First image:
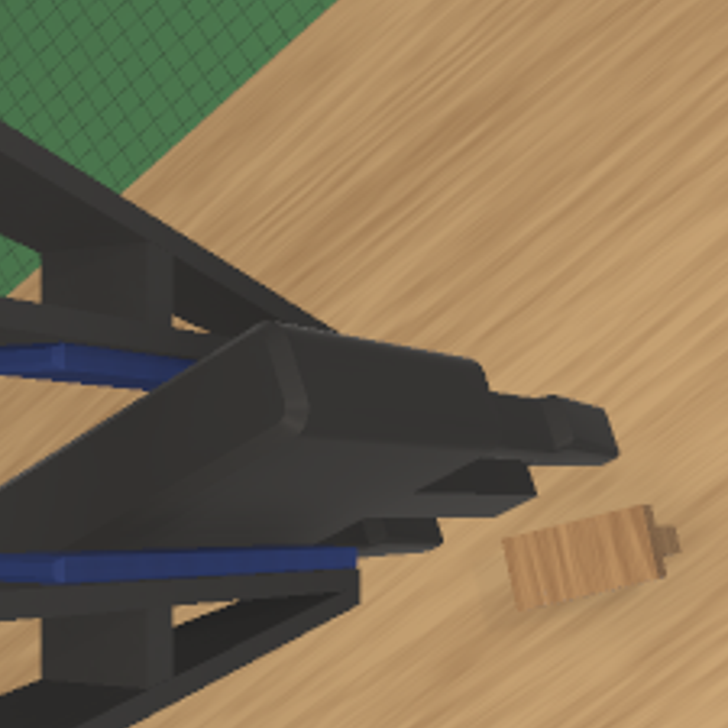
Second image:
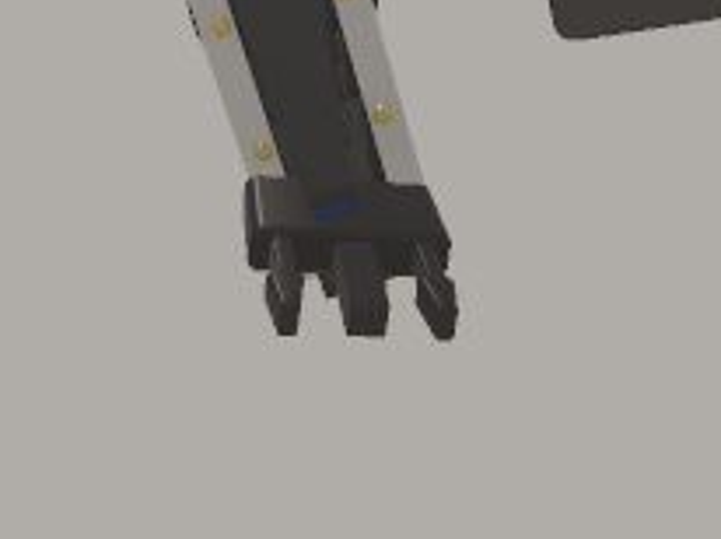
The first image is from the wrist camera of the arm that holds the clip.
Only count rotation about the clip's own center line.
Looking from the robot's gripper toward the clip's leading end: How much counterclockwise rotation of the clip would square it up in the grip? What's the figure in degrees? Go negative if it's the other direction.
-23

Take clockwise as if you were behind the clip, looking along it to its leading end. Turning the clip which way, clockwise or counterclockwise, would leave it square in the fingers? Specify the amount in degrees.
23 degrees clockwise

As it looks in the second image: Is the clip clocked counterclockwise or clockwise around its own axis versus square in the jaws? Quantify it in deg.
23 degrees clockwise
